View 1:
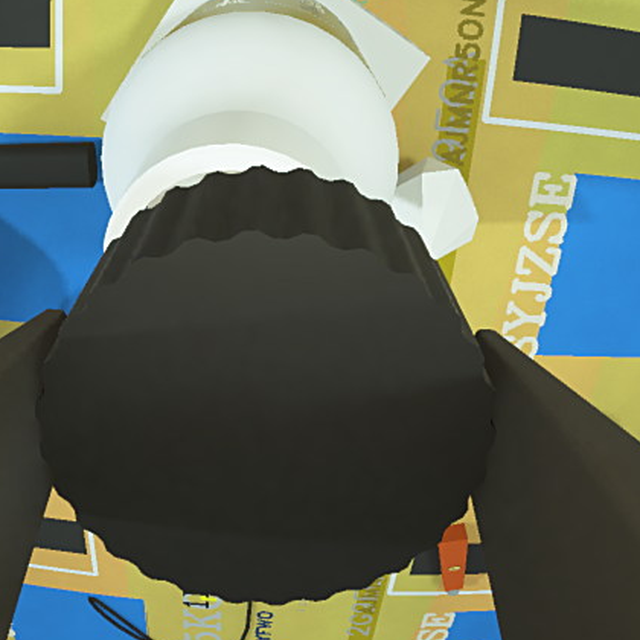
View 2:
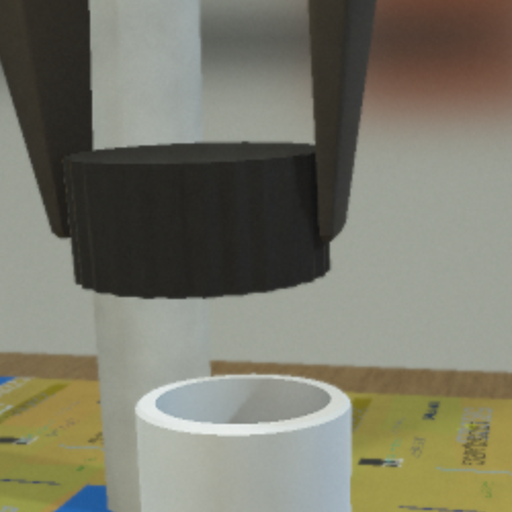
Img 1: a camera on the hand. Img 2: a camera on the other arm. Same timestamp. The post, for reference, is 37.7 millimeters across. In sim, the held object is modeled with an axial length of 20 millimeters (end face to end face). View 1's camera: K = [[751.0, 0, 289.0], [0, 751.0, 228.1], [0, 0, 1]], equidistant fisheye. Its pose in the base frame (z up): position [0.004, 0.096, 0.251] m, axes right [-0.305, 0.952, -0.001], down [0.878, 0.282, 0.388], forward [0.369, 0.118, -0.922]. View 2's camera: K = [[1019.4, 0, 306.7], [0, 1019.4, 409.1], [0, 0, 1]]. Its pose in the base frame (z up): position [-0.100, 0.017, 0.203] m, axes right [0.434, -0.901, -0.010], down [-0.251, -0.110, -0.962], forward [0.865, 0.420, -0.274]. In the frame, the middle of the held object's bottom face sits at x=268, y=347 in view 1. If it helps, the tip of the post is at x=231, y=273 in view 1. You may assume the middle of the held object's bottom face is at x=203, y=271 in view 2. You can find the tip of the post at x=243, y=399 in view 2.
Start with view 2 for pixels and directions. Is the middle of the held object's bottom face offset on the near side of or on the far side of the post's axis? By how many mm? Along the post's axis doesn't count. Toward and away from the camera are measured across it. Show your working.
View 2: leading end at x=203, y=271, post at x=243, y=399
View 1: leading end at x=268, y=347, post at x=231, y=273
Let g be the gap along the axis, d the offset away from view 2's camera, and s the offset to the right in view 2
s ≈ -6.1 mm
In view 2 it looks 21.7 mm out along the axis: 0.96 g + 0.26 d = 21.7
In view 1 it looks 7.7 mm out along the axis: 0.45 g + 0.82 d + 0.35 s = 7.7
Solving: g = 22.7 mm, d = -0.5 mm
Final answer: 0.5 mm to the near side
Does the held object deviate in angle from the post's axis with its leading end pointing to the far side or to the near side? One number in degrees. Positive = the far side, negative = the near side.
3
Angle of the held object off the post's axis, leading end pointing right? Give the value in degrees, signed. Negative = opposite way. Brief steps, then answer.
Leading end at x=203, y=271
10 mm back along its center line: x=200, y=211
If it were straight, that would be at x=201, y=211
The difference has a component of 1.3 px left
At about 6.05 px/mm, that's 1.3 / 6.05 = 0.2 mm
Its rear end leans asin(0.2 / 10) = 1° that way, so its leading end points right
Final answer: 1
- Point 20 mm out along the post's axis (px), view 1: x=219, y=347
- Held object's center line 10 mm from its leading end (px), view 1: x=266, y=394
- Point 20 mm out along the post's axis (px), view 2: x=240, y=285
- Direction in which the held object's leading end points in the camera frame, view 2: [0.03, 0.95, 0.32]
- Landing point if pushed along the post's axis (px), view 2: x=208, y=400
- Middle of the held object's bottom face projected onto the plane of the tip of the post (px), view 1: x=272, y=262
